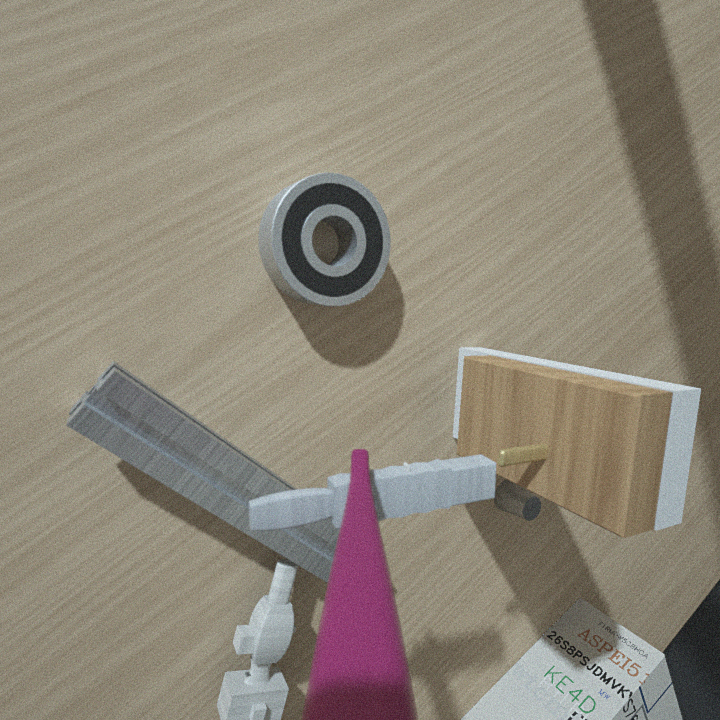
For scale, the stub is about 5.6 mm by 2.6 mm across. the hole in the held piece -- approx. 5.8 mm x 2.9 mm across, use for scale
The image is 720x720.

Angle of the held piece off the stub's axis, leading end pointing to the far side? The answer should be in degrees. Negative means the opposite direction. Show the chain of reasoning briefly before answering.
Leading end at (488, 475)
50 mm back along its center line: (316, 504)
If it were straight, that would be at (323, 504)
The difference has a component of 8.9 px to the far side
At about 1.52 px/mm, that's 8.9 / 1.52 = 5.9 mm
Its rear end leans asin(5.9 / 50) = 7° that way, so its leading end points to the near side
Final answer: -7
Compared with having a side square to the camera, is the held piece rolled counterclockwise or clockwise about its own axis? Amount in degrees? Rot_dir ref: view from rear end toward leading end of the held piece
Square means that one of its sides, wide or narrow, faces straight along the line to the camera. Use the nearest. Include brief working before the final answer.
Across its leading end, its midline runs from (487, 493) to (488, 458)
Square to the camera, that would run from (492, 494) to (483, 457)
So it's rolled about 27° clockwise
Final answer: Clockwise, 27 deg
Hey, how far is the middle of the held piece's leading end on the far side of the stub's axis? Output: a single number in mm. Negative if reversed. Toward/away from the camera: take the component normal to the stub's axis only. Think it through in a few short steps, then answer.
Leading end at (488, 475), stub at (499, 458)
Gap along the axis ≈ 14.5 mm
Pushed straight on, it lands at (525, 469)
Its miss has a component of 23.4 px to the near side
Scale that way ≈ 2.31 px/mm
Offset = 23.4 / 2.31 = 10.1 mm
Final answer: -10.1
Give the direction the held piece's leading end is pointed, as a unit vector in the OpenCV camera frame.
[0.93, -0.06, 0.35]
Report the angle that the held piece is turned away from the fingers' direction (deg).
69 deg
